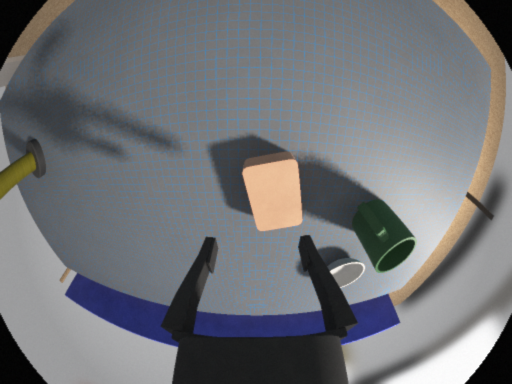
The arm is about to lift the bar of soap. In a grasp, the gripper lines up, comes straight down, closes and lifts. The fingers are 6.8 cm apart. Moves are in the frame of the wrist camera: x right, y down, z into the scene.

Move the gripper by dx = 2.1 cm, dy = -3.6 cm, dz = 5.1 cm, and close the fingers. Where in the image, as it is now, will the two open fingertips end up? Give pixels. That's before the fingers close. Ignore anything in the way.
[245, 197] and [306, 196]

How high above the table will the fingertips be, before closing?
2.1 cm

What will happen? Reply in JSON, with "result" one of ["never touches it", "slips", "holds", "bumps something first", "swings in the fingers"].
{"result": "holds"}
